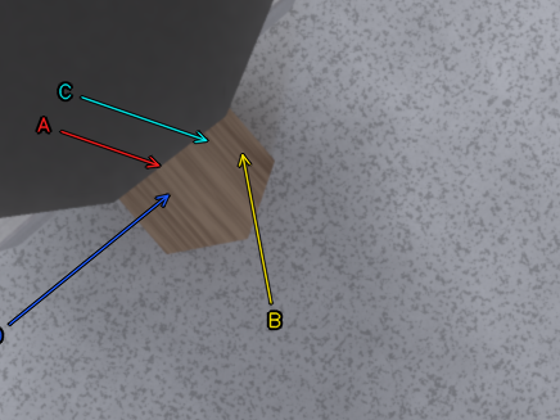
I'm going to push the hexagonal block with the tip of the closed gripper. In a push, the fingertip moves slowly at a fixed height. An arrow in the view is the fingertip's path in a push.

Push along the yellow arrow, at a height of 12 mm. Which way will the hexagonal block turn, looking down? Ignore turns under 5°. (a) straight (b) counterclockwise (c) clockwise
b
